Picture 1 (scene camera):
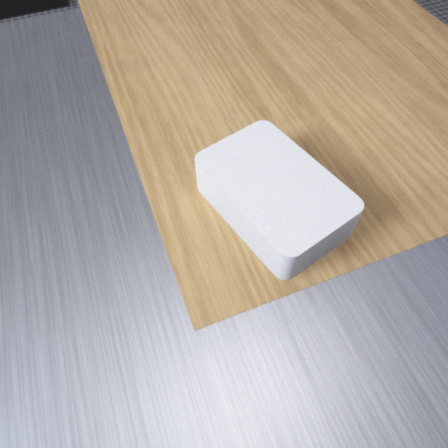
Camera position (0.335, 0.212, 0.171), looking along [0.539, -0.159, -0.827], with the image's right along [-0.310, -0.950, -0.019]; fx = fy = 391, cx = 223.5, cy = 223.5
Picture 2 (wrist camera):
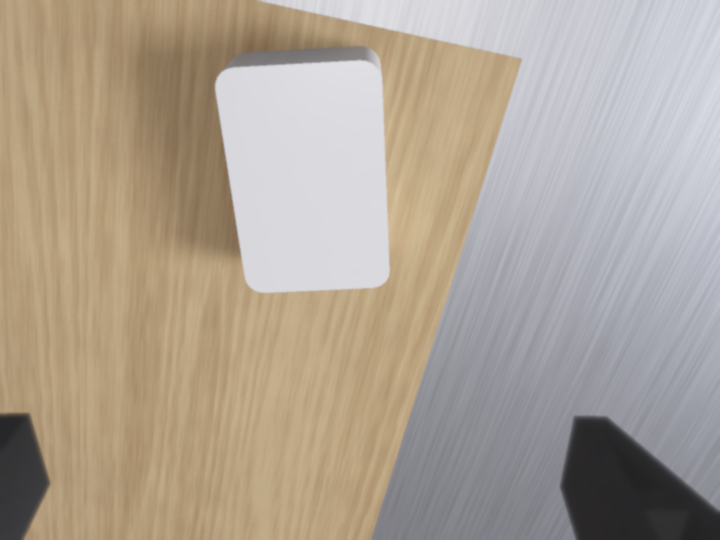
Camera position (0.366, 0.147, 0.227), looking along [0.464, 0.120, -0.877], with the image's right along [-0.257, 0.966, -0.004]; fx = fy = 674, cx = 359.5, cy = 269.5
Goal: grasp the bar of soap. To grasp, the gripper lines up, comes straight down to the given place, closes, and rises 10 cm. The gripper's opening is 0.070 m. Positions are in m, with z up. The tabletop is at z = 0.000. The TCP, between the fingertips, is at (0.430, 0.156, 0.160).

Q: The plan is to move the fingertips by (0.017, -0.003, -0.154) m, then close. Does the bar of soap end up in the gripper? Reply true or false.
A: true

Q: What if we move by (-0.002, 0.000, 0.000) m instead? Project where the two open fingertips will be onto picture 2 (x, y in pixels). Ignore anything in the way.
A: (41, 438) and (573, 441)

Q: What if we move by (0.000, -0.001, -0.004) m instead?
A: (46, 427) and (553, 430)

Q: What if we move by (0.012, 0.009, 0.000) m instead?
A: (105, 523) and (595, 525)

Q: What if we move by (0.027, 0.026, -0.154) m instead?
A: (294, 211) and (490, 212)

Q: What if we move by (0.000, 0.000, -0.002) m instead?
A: (47, 437) and (562, 440)
